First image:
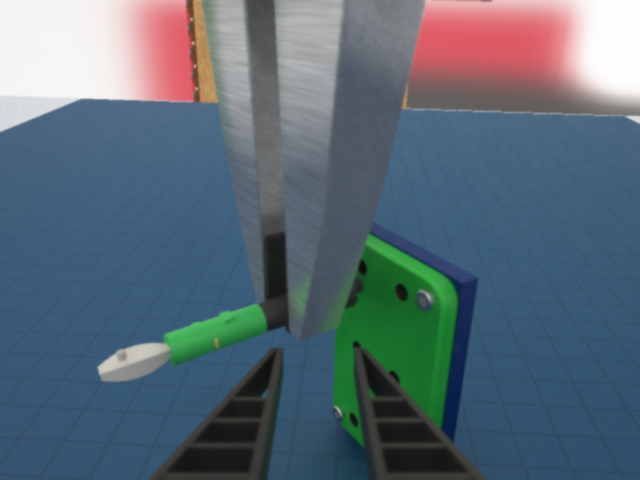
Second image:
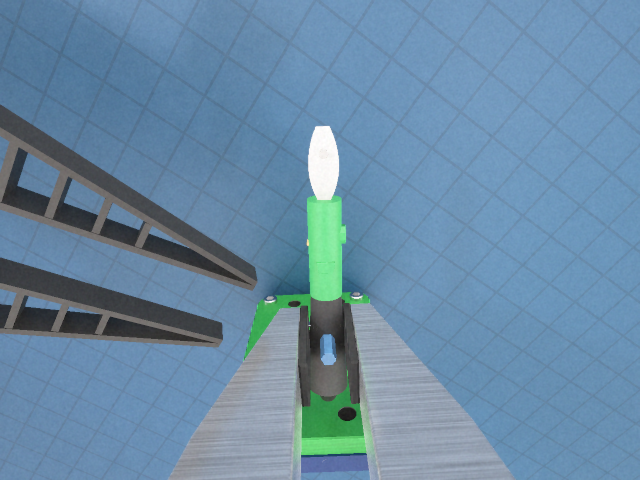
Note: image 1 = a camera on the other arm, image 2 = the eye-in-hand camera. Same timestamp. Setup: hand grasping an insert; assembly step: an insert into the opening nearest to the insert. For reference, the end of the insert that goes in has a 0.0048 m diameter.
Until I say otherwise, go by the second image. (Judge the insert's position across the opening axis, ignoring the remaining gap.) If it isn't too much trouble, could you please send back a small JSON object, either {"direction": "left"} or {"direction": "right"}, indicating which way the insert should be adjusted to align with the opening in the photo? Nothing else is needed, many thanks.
{"direction": "right"}
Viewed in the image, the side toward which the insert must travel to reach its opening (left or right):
Right
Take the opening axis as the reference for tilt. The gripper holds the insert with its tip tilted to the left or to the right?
The tip is tilted to the left.
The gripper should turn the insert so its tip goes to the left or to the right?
So the tip goes to the right.
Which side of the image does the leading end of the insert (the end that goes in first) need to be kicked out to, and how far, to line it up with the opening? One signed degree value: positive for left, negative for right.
-2°
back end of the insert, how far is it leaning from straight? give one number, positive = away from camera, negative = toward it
+2°
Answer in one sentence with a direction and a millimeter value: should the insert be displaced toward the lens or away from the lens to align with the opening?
It should be displaced 2 mm toward the lens.
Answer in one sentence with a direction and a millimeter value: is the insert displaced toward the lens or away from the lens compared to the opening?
It is displaced 2 mm away from the lens.
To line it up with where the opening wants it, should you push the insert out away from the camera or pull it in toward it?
Pull in
